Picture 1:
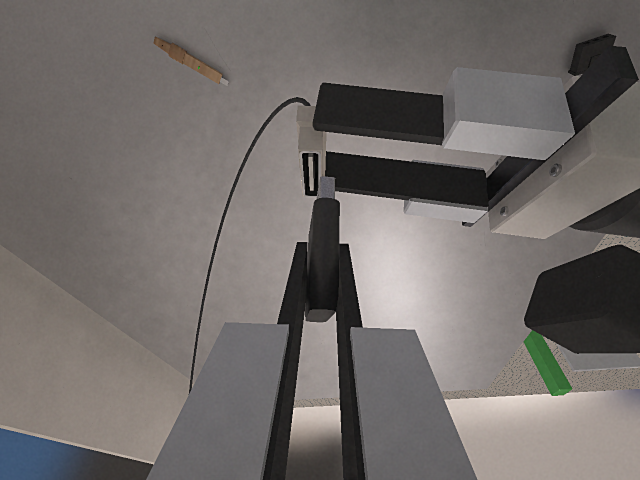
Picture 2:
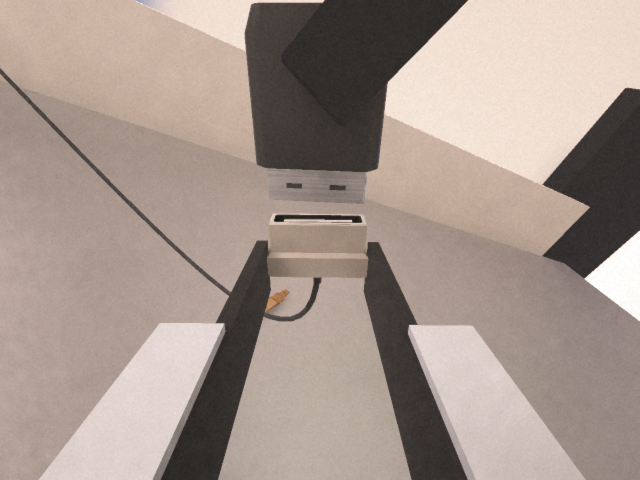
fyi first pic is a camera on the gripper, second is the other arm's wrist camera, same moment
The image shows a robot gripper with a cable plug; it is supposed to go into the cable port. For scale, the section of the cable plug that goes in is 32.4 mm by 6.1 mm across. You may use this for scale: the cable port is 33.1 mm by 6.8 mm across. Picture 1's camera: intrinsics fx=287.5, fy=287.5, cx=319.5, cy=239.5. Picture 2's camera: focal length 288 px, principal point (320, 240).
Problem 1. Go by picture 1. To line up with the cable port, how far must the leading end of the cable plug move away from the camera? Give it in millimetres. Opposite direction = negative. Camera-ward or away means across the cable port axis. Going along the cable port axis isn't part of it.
0
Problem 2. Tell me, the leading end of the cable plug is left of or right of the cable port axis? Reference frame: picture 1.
right
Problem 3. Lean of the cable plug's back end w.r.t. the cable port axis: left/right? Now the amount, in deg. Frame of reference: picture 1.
0 degrees
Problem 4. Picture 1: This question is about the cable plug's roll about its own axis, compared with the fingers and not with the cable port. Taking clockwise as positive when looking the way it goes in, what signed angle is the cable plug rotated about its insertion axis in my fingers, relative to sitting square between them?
5°
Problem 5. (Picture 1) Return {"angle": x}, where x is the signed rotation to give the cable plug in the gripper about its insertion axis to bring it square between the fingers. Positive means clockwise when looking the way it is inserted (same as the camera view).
{"angle": -5}
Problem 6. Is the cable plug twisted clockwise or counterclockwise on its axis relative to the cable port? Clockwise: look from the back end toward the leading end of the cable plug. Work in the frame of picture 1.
clockwise
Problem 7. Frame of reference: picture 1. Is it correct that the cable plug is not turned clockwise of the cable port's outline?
No
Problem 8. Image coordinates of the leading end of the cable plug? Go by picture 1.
(323, 197)
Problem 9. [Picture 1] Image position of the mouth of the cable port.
(311, 176)
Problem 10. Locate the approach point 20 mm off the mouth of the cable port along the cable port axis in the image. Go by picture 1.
(308, 215)
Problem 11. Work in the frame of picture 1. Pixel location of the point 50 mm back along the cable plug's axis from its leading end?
(319, 310)
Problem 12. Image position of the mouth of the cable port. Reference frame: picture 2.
(318, 218)
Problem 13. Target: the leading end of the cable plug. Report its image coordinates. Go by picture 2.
(316, 198)
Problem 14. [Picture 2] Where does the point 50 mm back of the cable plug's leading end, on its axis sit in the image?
(318, 16)
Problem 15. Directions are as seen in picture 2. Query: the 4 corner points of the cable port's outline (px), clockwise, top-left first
(275, 214), (360, 215), (362, 223), (273, 222)
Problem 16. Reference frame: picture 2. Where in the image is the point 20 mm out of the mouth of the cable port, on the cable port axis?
(318, 166)
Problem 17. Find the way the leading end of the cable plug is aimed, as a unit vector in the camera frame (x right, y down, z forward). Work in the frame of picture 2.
[-0.01, 0.87, 0.49]
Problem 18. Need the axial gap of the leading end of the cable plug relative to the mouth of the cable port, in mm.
10 mm
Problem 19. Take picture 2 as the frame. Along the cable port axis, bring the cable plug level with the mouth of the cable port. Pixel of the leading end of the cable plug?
(316, 225)
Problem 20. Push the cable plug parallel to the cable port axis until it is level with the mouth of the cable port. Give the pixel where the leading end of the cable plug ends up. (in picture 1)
(324, 178)
